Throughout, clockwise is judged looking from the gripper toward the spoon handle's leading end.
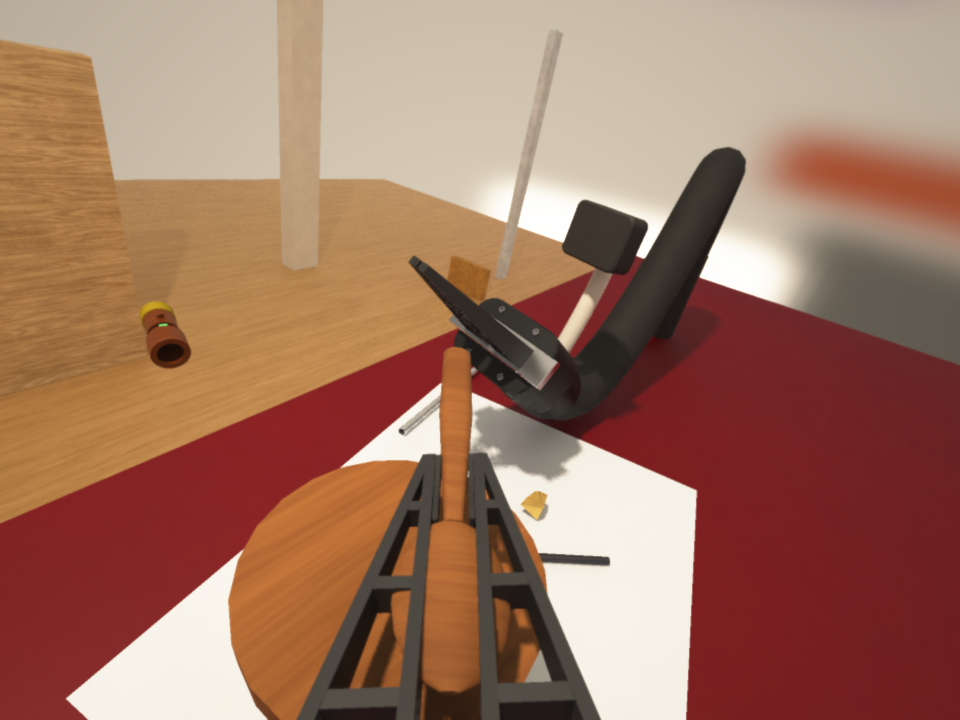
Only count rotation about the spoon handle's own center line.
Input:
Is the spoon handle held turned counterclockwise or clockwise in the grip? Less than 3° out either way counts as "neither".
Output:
Clockwise
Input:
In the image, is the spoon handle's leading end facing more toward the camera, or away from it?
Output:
Away
